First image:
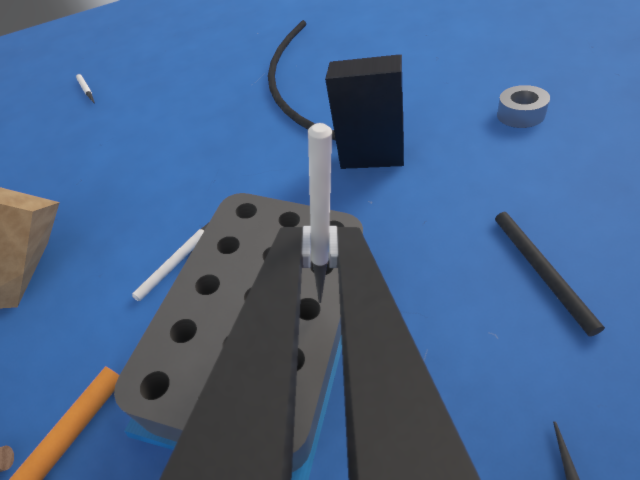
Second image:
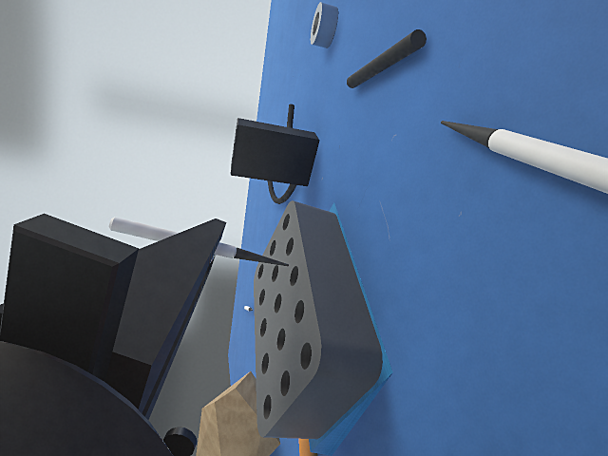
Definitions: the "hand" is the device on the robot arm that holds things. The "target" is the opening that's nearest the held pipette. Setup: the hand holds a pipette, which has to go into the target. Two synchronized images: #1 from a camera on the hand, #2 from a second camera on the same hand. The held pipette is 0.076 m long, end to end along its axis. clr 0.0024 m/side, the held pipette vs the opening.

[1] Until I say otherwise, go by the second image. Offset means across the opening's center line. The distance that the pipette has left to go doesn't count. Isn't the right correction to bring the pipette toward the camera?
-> No
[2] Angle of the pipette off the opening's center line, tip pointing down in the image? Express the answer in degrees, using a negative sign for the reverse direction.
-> 1
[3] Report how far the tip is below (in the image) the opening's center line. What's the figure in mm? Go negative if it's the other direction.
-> -4.3
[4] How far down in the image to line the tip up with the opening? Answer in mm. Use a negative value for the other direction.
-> 4.3
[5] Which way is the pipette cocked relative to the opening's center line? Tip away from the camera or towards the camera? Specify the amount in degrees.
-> towards, 1 degree
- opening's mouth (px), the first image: (307, 308)
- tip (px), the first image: (320, 302)
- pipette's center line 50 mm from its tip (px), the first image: (319, 207)
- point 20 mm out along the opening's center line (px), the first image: (306, 279)
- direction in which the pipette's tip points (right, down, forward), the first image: [0.00, 0.65, 0.76]
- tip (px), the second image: (288, 265)
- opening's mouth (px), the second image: (294, 275)
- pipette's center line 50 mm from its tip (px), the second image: (178, 239)
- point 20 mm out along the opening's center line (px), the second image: (253, 267)
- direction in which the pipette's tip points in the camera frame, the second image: [0.91, 0.26, 0.33]
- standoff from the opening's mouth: 4.7 mm
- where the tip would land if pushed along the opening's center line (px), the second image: (297, 267)
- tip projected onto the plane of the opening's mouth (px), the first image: (320, 308)
